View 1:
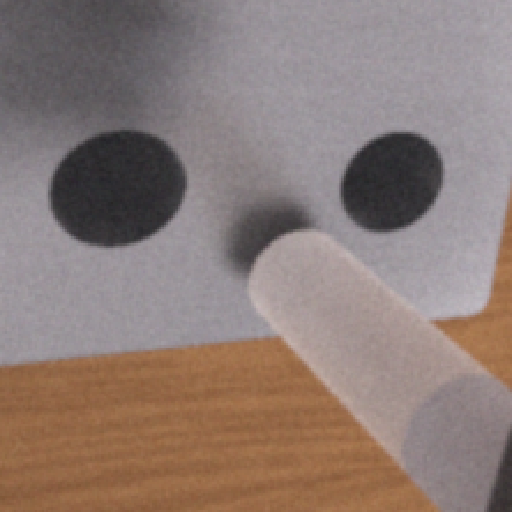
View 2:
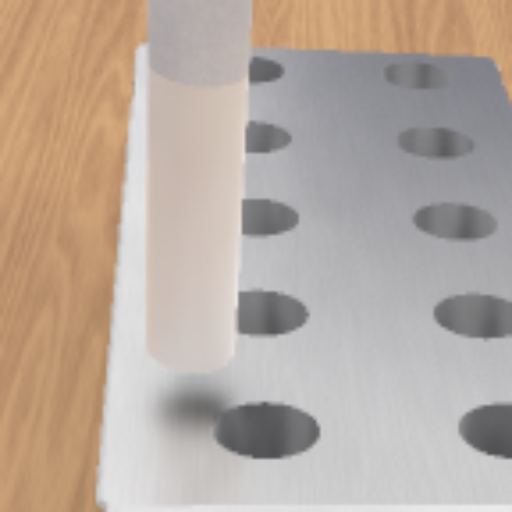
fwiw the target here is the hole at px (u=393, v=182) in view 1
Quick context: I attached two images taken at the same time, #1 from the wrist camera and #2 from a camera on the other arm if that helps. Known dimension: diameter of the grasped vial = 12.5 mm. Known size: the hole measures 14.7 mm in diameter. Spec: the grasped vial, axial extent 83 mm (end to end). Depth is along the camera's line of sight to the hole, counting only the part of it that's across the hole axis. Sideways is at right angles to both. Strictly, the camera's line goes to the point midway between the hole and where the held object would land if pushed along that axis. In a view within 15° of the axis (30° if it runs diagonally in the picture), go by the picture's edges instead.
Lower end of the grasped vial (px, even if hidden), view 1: (295,273)
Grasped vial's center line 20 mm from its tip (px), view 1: (364,340)
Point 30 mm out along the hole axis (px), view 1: (497,281)
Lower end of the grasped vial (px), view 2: (190,352)
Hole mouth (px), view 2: (266,430)
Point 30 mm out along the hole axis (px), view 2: (265,225)
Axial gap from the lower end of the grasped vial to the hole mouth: 4.4 mm
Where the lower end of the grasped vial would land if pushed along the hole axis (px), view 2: (191,379)
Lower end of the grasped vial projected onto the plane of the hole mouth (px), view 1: (283,258)

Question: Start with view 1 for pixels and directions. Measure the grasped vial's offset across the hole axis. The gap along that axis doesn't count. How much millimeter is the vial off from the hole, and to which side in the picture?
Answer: 16.8 mm to the left

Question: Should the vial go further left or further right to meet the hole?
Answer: right

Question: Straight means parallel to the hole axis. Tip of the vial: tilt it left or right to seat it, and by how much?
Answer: Right by 4°

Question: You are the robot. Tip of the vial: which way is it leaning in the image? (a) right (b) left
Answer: b

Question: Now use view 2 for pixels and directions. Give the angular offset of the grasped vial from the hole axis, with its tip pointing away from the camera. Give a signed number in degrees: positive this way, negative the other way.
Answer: 3
